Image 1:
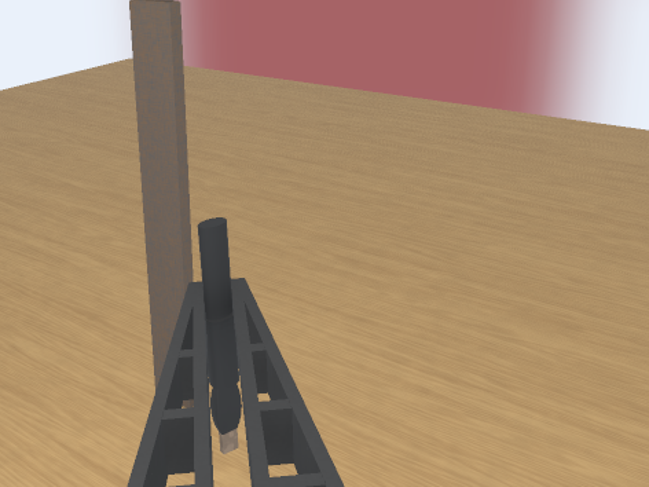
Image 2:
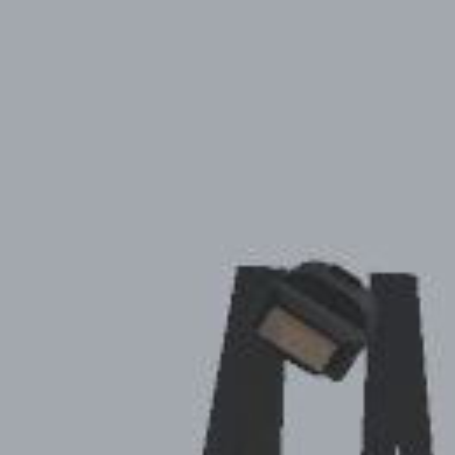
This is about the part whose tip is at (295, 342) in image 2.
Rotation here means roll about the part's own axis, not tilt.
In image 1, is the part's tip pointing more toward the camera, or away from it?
Away
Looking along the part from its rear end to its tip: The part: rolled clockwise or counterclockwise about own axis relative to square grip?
Counterclockwise
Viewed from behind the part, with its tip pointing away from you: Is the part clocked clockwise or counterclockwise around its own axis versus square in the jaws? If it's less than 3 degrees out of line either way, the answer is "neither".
Counterclockwise
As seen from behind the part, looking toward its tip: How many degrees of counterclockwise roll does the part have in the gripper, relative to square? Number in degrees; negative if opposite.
29
